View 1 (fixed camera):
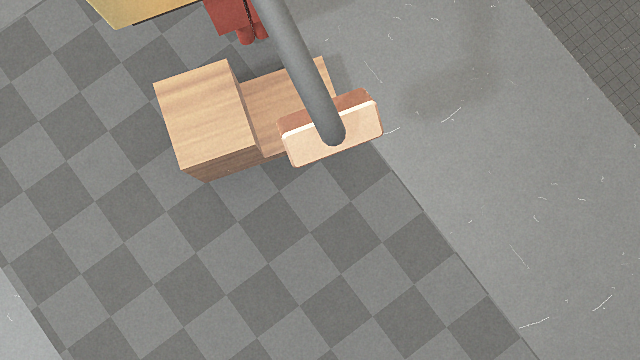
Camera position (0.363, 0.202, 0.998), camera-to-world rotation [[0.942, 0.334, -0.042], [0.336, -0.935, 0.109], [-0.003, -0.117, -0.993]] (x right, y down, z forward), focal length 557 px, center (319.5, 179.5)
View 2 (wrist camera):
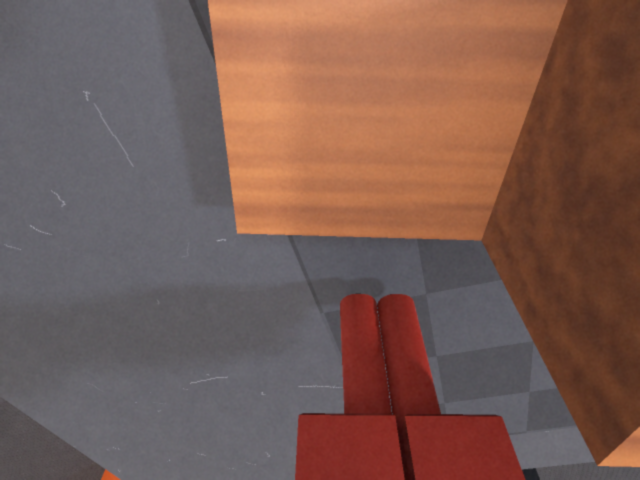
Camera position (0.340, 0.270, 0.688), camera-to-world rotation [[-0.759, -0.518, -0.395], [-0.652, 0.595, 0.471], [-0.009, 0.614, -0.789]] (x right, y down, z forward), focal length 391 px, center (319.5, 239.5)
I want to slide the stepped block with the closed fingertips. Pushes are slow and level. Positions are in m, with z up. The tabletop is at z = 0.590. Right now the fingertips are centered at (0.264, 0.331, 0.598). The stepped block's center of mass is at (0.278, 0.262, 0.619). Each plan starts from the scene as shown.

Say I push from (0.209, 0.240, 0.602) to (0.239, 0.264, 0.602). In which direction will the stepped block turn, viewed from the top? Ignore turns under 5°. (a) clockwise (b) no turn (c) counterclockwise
a

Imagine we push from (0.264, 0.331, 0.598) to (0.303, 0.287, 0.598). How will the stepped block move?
It slides, and turns clockwise by about 25° (seen from above).

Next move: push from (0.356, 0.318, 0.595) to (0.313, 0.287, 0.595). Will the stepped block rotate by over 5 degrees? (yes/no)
no

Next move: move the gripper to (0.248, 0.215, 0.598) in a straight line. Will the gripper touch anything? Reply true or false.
true

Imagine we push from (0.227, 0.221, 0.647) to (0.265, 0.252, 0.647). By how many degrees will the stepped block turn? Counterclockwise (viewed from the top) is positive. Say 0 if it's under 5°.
0

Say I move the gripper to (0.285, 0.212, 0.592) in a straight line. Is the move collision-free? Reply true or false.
false

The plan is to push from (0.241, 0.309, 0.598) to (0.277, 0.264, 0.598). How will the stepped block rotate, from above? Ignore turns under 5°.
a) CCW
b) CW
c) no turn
c

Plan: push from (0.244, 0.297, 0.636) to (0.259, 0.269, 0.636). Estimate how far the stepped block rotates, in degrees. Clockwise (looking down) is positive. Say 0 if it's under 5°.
-7

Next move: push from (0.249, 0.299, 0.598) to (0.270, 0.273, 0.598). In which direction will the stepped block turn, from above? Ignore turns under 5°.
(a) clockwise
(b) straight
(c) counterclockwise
b

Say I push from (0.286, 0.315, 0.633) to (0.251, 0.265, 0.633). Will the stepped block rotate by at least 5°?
Yes

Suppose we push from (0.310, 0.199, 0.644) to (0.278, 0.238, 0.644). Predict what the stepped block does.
It slides, and turns clockwise by about 5° (seen from above).

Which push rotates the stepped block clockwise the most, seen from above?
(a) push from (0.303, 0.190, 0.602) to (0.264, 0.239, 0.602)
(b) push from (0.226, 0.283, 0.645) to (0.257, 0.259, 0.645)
(a)
